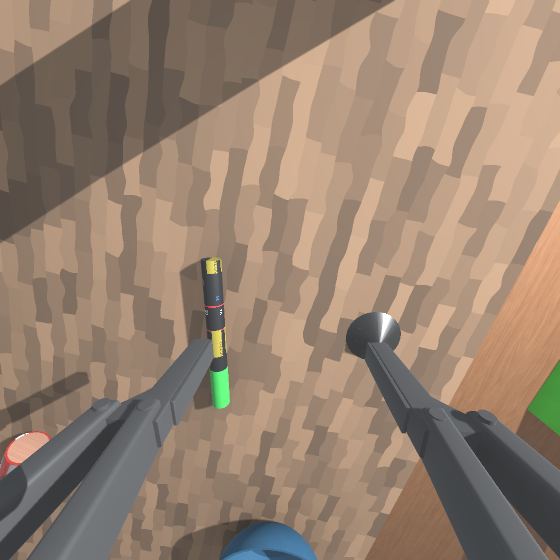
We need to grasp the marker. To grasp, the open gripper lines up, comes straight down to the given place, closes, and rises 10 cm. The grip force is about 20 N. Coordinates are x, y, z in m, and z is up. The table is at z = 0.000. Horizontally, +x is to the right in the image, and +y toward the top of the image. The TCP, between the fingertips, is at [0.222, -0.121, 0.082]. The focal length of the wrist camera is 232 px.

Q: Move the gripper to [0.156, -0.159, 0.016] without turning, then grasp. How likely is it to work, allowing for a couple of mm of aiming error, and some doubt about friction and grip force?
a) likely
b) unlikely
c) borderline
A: b
